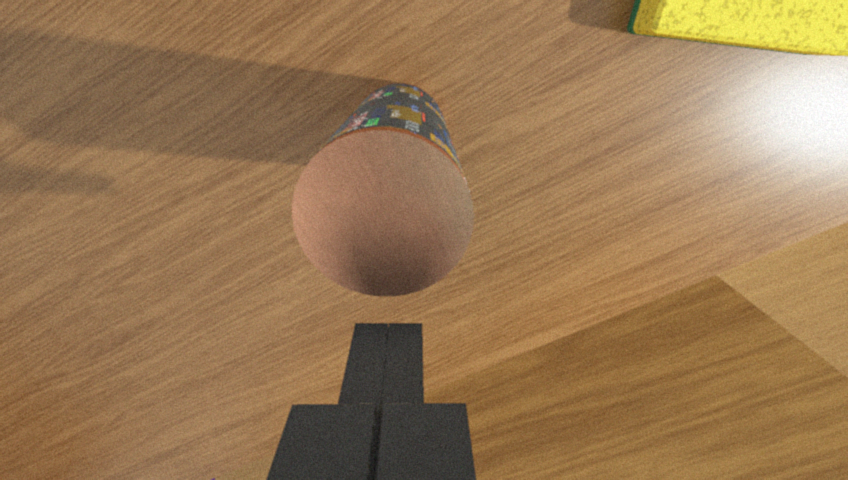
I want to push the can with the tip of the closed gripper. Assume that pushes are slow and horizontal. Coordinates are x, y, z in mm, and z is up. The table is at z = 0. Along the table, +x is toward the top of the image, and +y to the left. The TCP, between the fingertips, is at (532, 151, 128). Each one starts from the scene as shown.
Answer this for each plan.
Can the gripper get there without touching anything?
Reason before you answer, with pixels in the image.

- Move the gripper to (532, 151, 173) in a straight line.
Path of the gripper's tip: (389, 334) to (378, 452)
Height above the table: 128 mm to 173 mm
Nothing is in the way.
Answer: Yes

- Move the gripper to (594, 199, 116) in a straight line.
Path of the gripper's tip: (389, 334) to (232, 157)
Height above the table: 128 mm to 116 mm
After 19 mm, a finger hits the can at (379, 296).
Answer: No

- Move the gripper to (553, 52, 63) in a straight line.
Path of the gripper's tip: (389, 334) to (598, 210)
Height above the table: 128 mm to 63 mm
Nothing is in the way.
Answer: Yes

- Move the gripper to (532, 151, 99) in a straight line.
Path of the gripper's tip: (389, 334) to (393, 289)
Height above the table: 128 mm to 99 mm
Nothing is in the way.
Answer: Yes
